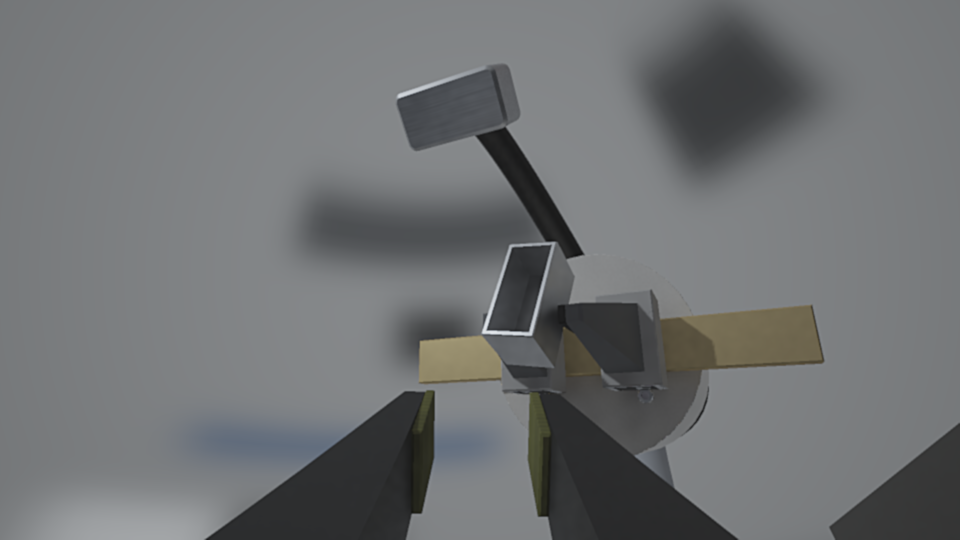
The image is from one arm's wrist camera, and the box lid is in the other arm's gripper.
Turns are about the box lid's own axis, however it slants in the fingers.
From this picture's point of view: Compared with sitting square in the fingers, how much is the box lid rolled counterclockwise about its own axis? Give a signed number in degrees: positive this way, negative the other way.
-8.9

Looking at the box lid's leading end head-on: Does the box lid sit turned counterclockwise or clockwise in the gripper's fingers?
Clockwise

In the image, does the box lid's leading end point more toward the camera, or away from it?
Toward

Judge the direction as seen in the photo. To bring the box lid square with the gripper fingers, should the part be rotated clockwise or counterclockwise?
Counterclockwise
